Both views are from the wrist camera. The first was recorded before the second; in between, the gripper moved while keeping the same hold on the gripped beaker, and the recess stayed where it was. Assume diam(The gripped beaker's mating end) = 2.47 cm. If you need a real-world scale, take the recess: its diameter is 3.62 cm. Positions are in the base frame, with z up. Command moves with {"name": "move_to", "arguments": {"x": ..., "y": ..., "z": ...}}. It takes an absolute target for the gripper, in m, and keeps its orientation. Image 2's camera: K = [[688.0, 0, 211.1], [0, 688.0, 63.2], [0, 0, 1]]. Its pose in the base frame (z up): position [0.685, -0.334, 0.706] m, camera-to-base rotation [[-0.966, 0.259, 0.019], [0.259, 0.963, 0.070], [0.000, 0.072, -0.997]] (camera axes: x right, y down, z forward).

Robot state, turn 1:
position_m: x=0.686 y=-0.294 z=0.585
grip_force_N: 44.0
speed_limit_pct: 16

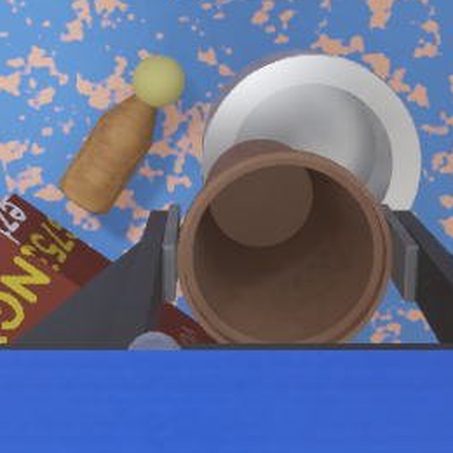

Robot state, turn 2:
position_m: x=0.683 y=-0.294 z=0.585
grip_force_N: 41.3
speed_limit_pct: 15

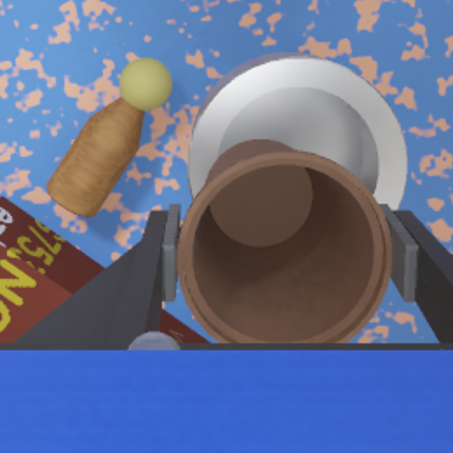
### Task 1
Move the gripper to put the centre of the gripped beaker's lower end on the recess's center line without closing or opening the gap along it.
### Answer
{"name": "move_to", "arguments": {"x": 0.673, "y": -0.297, "z": 0.585}}
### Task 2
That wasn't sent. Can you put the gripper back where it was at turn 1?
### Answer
{"name": "move_to", "arguments": {"x": 0.686, "y": -0.294, "z": 0.585}}
